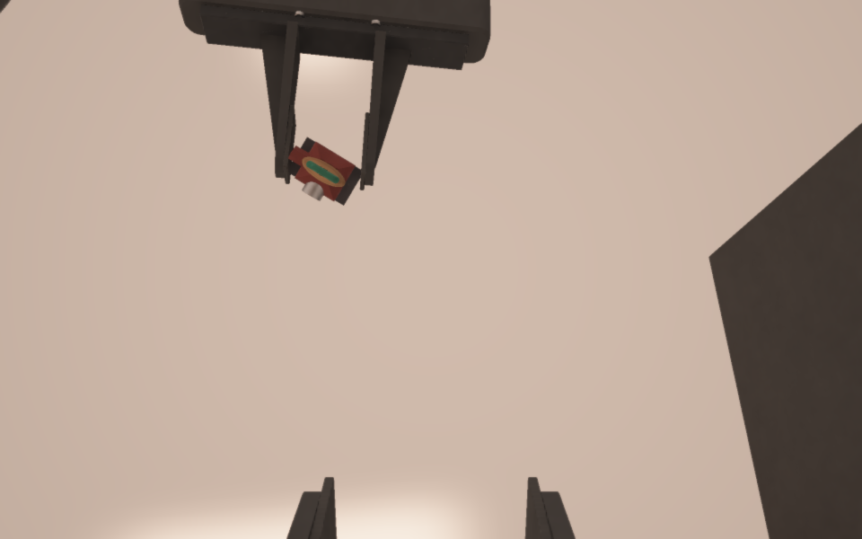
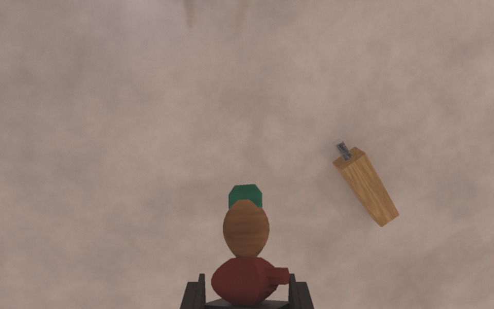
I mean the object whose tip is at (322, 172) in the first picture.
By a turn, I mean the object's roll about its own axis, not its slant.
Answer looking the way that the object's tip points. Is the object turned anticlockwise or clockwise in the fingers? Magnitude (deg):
Anticlockwise, 26 degrees

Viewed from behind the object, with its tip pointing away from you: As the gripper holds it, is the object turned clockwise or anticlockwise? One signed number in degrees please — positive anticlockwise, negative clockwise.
26

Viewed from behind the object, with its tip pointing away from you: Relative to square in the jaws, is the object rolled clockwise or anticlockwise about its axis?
Anticlockwise
